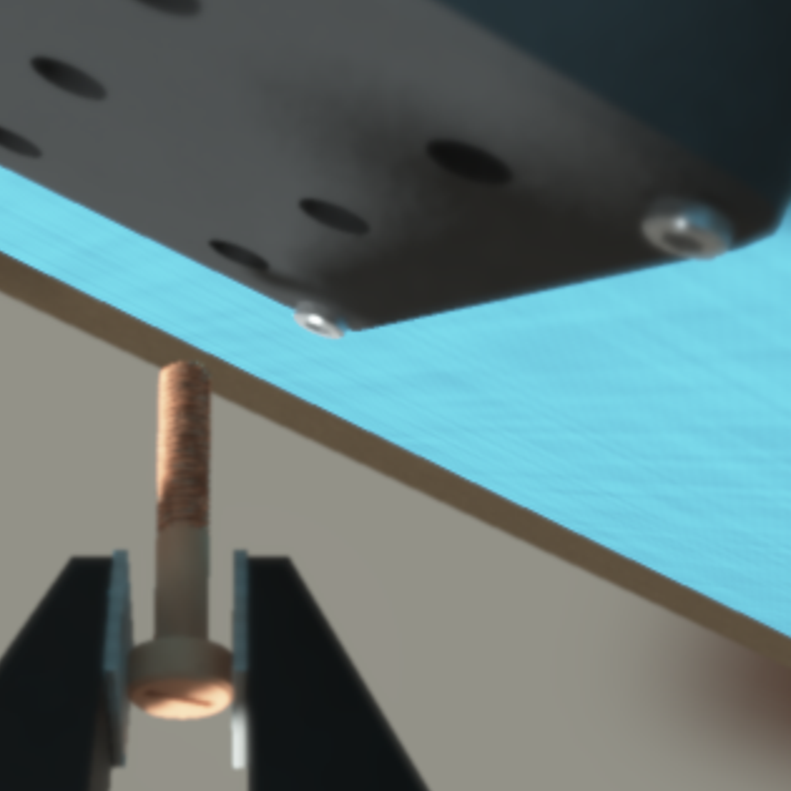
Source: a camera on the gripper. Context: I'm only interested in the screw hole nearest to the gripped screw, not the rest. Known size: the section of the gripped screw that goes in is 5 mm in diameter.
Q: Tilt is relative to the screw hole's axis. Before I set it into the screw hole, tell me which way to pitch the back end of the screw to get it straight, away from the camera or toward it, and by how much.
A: Away from the camera by 27°
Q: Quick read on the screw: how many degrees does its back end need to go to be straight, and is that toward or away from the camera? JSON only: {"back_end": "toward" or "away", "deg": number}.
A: {"back_end": "away", "deg": 27}
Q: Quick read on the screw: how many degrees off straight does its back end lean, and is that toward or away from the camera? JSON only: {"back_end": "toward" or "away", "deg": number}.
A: {"back_end": "toward", "deg": 27}
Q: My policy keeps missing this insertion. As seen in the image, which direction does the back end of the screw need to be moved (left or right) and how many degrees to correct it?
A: Left, 17 degrees
